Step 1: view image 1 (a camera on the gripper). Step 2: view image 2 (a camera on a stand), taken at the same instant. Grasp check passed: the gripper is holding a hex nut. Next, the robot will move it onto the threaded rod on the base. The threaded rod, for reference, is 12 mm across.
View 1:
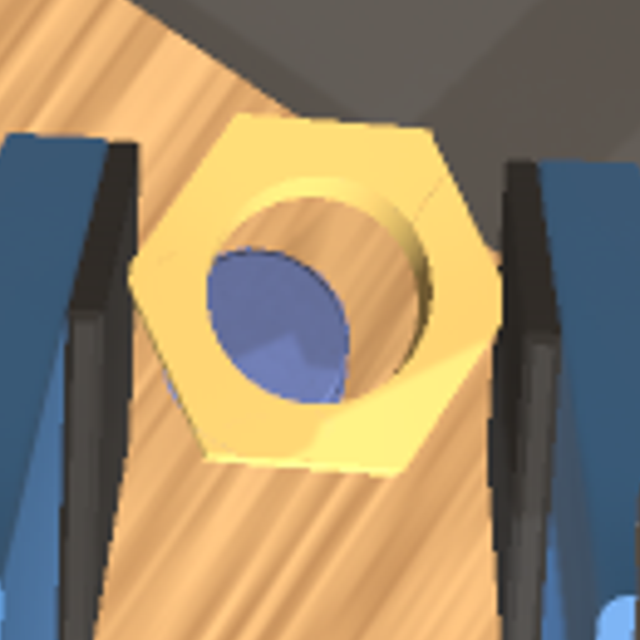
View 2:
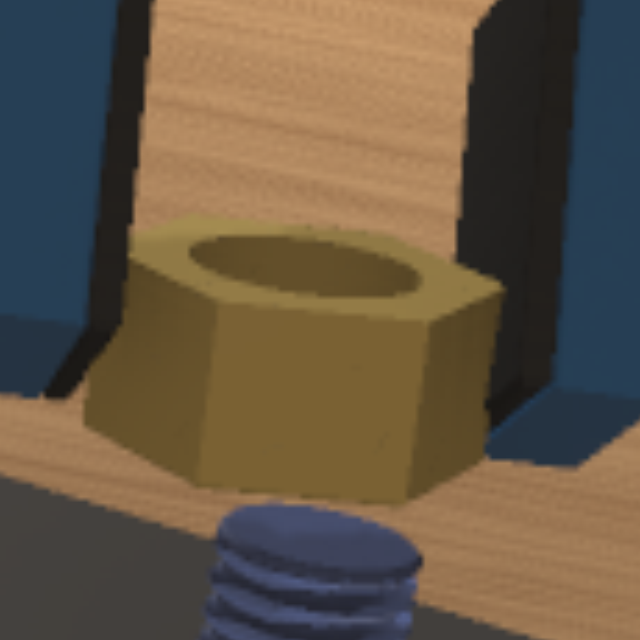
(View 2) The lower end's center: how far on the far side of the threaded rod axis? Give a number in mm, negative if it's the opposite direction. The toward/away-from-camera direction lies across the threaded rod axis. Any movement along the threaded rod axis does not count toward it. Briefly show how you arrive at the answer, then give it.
Lower end at [282, 447], threaded rod at [321, 536]
Gap along the axis ≈ 5.3 mm
Pushed straight on, it lands at [266, 540]
Its miss has a component of 13.7 px towards the camera
Scale that way ≈ 5.28 px/mm
Offset = 13.7 / 5.28 = 2.6 mm
Final answer: -2.6

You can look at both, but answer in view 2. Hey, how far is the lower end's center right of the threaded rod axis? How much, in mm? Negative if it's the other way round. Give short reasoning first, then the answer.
Lower end at [282, 447], threaded rod at [321, 536]
Gap along the axis ≈ 5.3 mm
Pushed straight on, it lands at [266, 540]
Its miss has a component of 53.5 px left
Scale that way ≈ 18.1 px/mm
Offset = 53.5 / 18.1 = 3.0 mm
Final answer: -3.0

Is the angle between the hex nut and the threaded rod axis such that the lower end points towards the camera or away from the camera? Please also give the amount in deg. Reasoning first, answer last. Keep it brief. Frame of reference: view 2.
If it were straight, the hex nut would be seen about 74° from end-on
It's seen about 74° from end-on
Its tail end leans 74 - 74 = 0°
Final answer: 0°

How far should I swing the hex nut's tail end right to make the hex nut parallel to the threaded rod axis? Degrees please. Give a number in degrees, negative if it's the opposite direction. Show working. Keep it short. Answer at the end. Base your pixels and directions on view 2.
Lower end at [282, 447]
10 mm back along its center line: [305, 269]
If it were straight, that would be at [313, 270]
The difference has a component of 7.9 px left
At about 18.48 px/mm, that's 7.9 / 18.48 = 0.4 mm
Its tail end leans asin(0.4 / 10) = 2° that way, so its lower end points right
Final answer: 2
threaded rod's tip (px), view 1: [254, 343]
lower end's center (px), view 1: [311, 304]
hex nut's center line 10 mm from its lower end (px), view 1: [319, 289]
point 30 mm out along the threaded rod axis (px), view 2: [415, 6]
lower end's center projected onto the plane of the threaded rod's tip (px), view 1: [310, 312]

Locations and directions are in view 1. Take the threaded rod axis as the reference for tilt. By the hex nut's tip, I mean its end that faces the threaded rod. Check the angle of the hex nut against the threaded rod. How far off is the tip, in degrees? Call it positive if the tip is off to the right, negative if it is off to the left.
-2°

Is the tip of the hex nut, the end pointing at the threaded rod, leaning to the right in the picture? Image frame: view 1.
No

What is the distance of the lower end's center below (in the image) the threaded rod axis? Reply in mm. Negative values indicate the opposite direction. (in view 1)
-1.9
